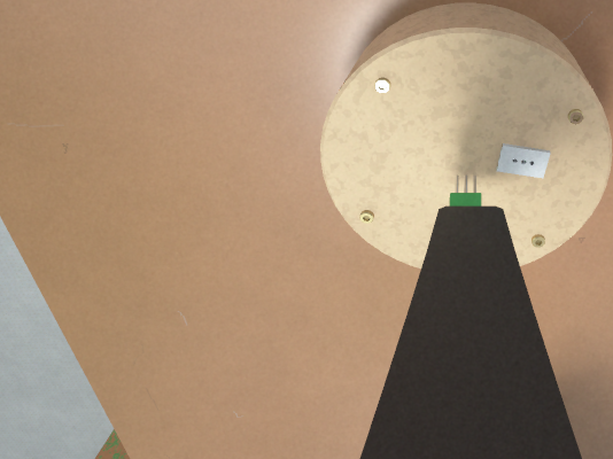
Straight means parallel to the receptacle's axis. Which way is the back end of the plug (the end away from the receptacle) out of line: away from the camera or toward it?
Away from the camera
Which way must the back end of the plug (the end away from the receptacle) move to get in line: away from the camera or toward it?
Toward it
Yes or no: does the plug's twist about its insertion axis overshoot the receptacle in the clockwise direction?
No
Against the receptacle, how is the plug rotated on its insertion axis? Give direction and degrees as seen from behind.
Anticlockwise 10.3°
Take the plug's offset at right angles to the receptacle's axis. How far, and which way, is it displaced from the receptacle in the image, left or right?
17 mm left
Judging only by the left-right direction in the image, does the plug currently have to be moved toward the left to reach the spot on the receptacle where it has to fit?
No
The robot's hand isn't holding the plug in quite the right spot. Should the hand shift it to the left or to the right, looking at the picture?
It should shift it to the right.
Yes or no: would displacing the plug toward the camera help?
Yes
